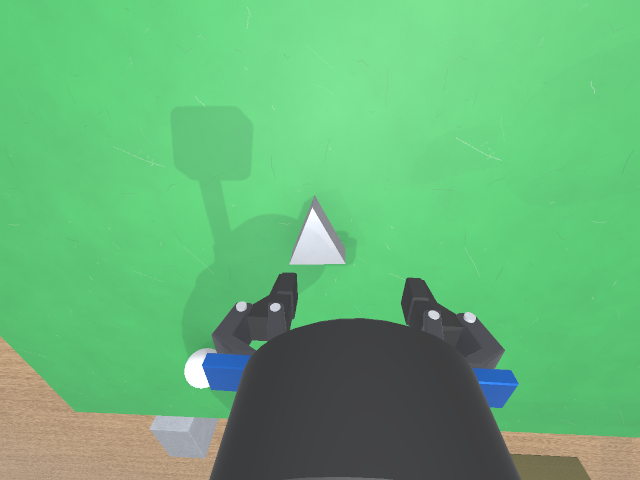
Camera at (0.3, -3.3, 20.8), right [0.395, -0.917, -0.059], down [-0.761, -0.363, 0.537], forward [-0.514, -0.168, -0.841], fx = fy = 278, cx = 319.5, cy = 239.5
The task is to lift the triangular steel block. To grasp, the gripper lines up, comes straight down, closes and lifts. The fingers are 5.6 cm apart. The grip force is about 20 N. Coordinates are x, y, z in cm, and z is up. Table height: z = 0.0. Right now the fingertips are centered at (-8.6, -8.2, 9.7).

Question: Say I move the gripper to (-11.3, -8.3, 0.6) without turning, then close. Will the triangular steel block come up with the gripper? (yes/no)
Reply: no

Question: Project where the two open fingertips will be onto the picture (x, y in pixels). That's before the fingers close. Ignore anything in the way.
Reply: (300, 236) and (366, 238)

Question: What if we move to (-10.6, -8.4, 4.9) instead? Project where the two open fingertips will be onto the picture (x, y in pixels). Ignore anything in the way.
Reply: (298, 260) and (376, 263)

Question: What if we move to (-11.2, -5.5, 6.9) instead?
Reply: (250, 270) and (336, 273)

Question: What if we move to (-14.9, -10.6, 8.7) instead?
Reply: (299, 349) and (380, 353)

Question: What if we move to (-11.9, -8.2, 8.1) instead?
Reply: (282, 303) and (370, 307)

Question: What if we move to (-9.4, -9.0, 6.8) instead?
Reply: (310, 268) and (398, 272)

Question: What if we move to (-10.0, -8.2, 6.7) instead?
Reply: (295, 269) and (382, 273)

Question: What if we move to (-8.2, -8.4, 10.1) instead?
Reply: (303, 288) and (413, 293)

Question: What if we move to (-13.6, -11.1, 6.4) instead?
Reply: (315, 314) and (391, 318)
